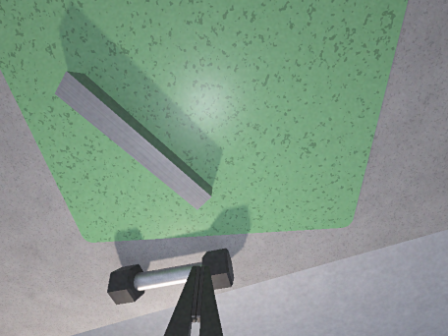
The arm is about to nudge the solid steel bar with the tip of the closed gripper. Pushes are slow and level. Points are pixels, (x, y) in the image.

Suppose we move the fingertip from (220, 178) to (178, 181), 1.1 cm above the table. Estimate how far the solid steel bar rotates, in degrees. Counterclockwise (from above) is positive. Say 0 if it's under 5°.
-18
